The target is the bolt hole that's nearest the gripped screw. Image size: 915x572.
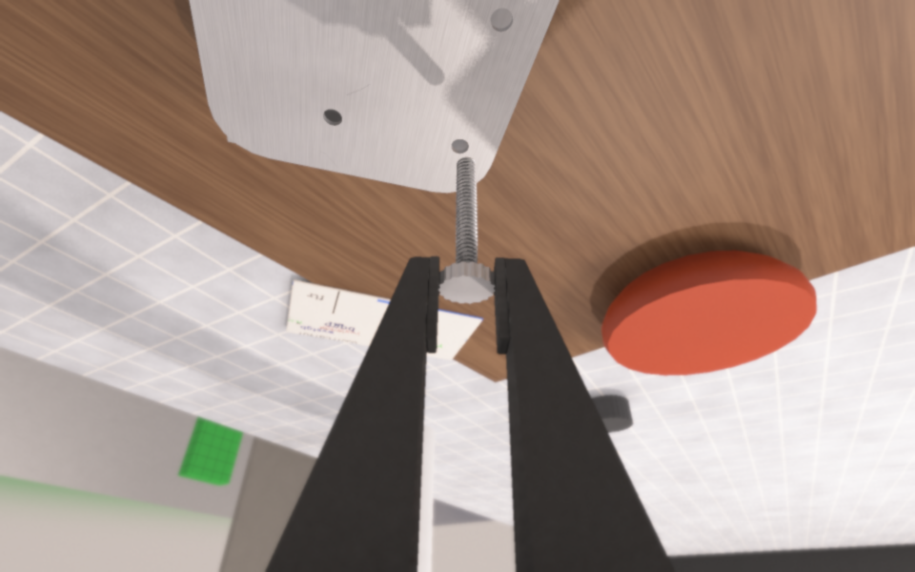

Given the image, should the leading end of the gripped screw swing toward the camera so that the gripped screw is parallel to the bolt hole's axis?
No
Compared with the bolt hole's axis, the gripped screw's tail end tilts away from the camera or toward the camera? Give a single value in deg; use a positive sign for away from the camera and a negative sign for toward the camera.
6.0
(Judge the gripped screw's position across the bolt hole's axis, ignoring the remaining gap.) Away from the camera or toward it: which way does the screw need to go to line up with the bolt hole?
away
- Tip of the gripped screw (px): (466, 163)
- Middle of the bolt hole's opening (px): (459, 146)
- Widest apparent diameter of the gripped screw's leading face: 19 px
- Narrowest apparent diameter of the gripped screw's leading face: 14 px
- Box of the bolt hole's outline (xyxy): [451, 139, 468, 153]
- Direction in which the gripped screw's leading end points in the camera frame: [0.01, -0.87, 0.50]
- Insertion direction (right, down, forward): [0.01, -0.81, 0.59]
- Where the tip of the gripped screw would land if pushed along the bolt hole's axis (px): (465, 116)
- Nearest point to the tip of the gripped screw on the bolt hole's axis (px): (459, 193)
